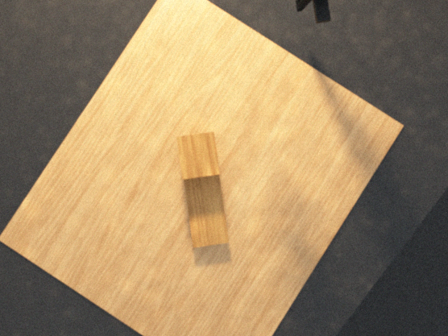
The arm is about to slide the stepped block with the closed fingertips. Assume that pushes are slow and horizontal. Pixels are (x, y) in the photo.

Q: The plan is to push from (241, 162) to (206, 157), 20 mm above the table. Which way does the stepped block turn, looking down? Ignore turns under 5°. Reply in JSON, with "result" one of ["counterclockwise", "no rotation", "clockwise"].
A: {"result": "counterclockwise"}
